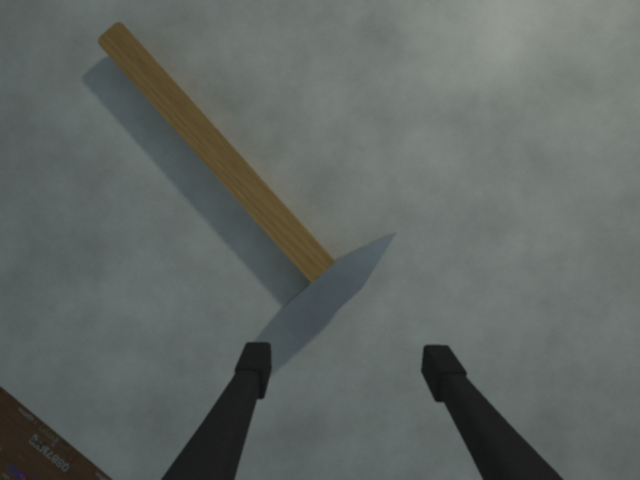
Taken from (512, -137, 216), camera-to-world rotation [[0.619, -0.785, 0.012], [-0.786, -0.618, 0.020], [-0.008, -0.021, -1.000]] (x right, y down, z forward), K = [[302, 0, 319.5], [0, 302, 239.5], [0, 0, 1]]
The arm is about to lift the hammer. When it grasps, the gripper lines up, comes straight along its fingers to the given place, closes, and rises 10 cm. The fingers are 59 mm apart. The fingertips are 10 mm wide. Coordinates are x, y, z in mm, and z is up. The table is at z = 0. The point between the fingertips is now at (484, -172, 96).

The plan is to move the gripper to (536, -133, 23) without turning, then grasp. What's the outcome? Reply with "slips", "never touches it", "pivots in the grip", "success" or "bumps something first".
never touches it

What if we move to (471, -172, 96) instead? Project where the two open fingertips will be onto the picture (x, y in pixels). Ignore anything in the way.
(251, 382) and (401, 384)

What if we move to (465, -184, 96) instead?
(265, 414) and (415, 417)

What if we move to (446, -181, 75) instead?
(245, 417) and (373, 419)
